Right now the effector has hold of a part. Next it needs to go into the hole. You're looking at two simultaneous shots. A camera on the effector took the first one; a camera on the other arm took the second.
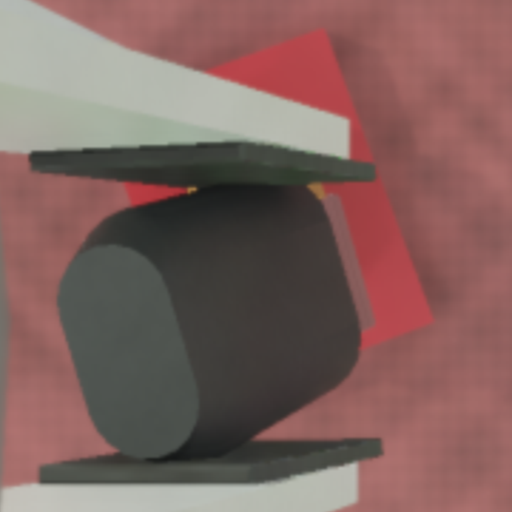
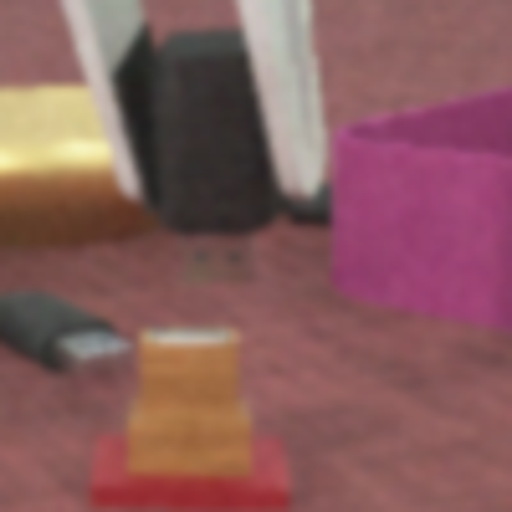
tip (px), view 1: (335, 265)
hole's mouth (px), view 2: (188, 335)
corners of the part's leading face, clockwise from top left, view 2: (184, 270), (257, 269), (256, 285), (182, 285)
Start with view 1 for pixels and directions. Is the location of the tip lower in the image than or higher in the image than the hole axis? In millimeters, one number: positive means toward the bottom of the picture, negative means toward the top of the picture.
+3
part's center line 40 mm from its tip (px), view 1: (152, 342)
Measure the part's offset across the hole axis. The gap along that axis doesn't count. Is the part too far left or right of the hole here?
right
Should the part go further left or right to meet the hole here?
left
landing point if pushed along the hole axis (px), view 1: (331, 260)
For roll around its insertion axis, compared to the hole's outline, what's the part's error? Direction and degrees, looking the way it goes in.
Clockwise 4°
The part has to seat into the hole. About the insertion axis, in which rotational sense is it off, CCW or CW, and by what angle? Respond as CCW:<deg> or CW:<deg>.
CW:4
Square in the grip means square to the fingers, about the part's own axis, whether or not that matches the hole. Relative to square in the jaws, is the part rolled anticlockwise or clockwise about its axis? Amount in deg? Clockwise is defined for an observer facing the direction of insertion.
anticlockwise, 13°
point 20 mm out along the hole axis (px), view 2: (187, 218)
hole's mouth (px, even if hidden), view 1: (268, 223)
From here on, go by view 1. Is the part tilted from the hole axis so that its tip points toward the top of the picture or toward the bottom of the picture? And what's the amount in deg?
up, 5°
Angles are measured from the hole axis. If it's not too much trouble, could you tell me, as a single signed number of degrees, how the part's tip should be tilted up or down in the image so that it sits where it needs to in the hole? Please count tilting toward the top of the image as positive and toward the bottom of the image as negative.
-5°
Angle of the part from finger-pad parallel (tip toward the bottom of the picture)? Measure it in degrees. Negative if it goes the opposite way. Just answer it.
-8
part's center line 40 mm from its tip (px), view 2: (211, 66)
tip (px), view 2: (219, 277)
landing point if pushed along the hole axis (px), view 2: (219, 328)
